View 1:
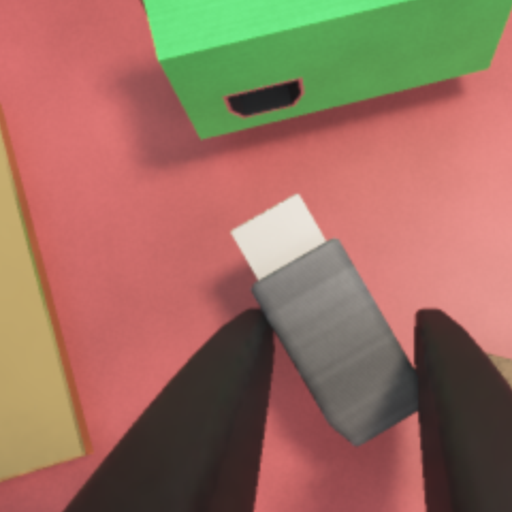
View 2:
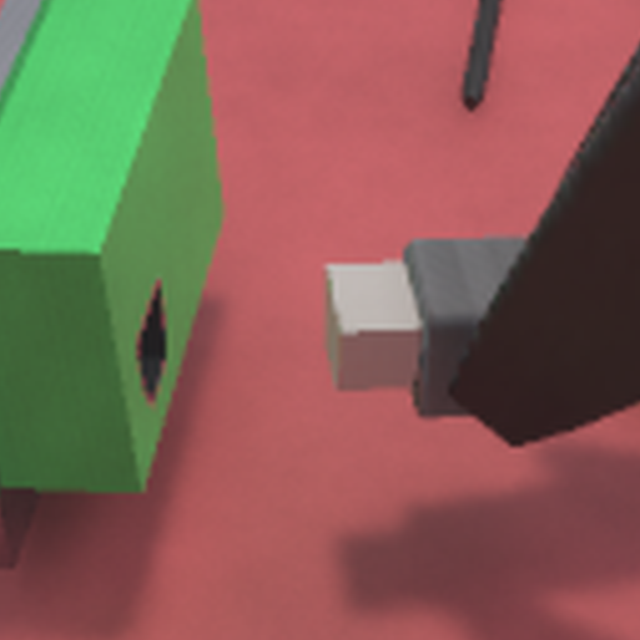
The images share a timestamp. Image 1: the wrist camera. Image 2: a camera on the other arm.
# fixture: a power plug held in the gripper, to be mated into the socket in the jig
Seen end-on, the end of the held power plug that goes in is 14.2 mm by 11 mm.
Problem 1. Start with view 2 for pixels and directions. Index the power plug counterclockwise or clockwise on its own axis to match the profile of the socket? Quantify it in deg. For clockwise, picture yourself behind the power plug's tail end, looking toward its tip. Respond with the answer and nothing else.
0°
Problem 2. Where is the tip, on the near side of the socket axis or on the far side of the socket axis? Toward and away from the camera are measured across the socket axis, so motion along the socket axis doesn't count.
near side
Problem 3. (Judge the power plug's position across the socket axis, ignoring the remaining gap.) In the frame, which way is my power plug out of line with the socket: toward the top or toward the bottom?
top
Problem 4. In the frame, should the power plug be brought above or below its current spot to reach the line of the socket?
Below
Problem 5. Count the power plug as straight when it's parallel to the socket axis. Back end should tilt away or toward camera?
toward
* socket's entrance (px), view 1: (265, 99)
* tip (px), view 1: (266, 216)
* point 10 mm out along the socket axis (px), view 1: (277, 145)
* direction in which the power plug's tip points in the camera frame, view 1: [-0.50, -0.86, 0.00]
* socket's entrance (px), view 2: (153, 347)
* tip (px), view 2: (331, 333)
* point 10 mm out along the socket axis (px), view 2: (225, 350)
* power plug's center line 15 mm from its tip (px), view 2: (444, 328)
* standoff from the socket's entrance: 25.9 mm
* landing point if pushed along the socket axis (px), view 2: (137, 325)
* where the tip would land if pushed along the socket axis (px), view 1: (234, 90)
